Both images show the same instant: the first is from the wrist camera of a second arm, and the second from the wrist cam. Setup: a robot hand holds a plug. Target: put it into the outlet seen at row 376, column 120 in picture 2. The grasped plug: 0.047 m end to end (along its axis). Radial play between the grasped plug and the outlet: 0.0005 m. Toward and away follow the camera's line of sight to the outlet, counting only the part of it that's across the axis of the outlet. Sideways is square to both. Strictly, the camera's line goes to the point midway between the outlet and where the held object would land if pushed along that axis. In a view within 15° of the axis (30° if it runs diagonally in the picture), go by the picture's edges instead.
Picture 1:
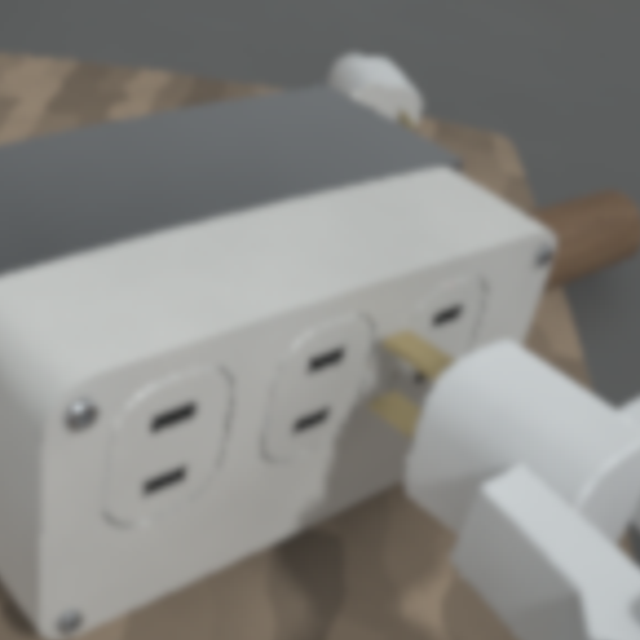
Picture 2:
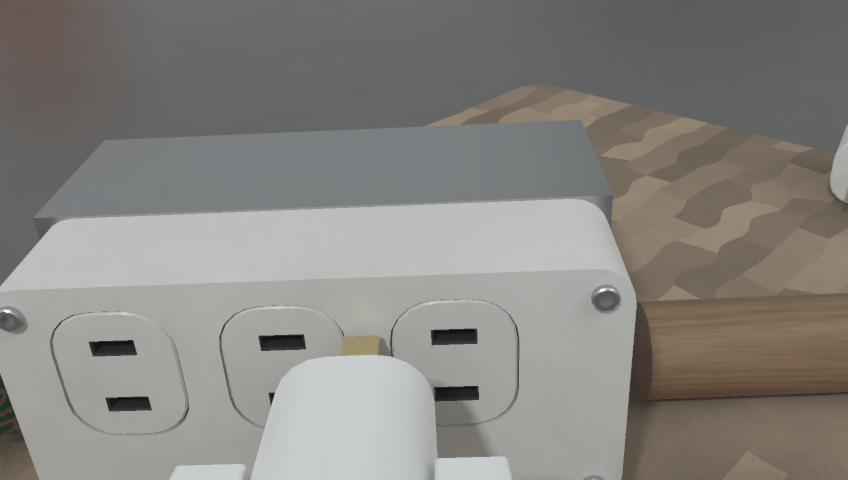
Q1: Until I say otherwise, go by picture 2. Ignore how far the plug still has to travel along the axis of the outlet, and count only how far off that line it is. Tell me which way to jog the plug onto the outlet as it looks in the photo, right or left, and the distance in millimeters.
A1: Left, 40.8 millimeters

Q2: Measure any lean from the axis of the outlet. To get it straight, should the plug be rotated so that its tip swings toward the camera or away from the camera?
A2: Toward the camera

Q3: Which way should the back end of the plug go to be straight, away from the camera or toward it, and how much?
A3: Away from the camera, 4 degrees.

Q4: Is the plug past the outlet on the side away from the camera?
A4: No

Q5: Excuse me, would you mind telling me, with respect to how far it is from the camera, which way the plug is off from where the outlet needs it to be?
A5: Too near the camera

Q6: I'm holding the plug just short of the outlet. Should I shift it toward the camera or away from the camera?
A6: I should shift it away from the camera.
